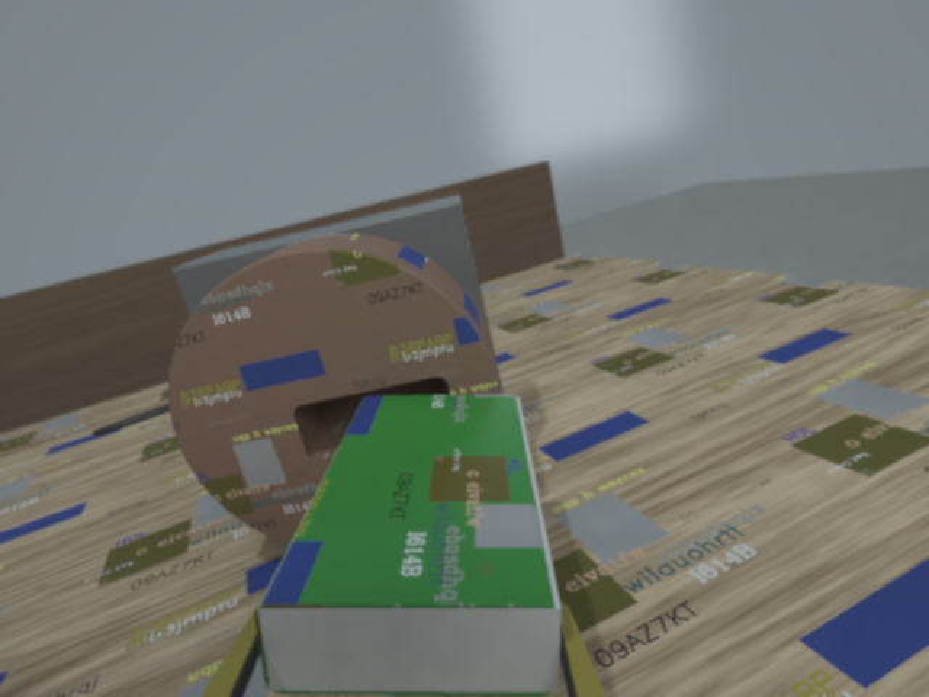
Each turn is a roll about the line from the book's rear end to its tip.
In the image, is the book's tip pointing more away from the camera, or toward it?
away
